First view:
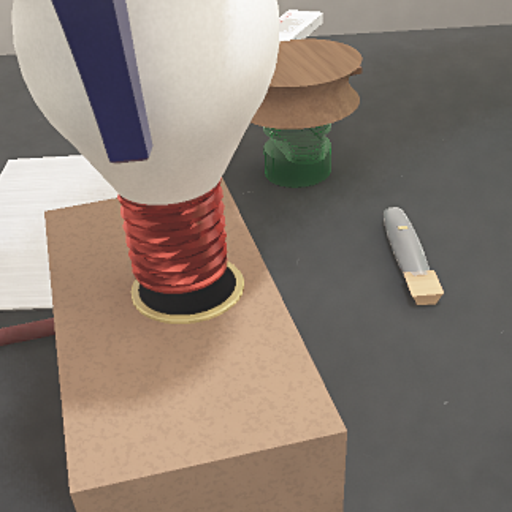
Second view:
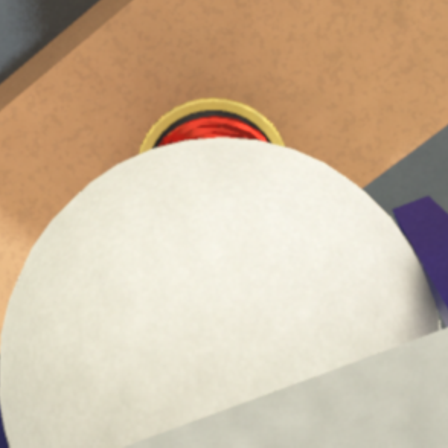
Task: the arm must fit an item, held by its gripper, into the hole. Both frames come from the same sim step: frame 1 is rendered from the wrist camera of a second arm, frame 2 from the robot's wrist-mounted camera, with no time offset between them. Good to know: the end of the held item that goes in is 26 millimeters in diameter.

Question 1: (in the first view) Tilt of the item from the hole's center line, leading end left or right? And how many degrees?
0°
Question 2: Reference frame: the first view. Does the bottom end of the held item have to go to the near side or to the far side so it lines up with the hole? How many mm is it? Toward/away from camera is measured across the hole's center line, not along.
Near side, 0.8 mm
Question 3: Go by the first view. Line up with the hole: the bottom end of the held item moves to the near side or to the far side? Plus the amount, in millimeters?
Near side, 0.8 mm
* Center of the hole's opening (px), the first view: [187, 285]
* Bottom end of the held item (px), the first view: [180, 267]
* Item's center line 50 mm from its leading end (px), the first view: [153, 76]
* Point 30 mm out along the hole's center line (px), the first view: [173, 183]
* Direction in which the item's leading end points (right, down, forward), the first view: [0.09, 0.73, 0.68]
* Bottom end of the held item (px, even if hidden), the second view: [213, 176]
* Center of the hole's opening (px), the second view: [213, 172]
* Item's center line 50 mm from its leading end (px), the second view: [220, 318]
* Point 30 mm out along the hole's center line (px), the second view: [216, 241]
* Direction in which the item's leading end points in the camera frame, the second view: [-0.03, -0.29, 0.96]
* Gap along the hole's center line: 5.4 mm
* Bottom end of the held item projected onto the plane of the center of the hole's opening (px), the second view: [213, 166]
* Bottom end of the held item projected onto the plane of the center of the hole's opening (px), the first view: [183, 283]
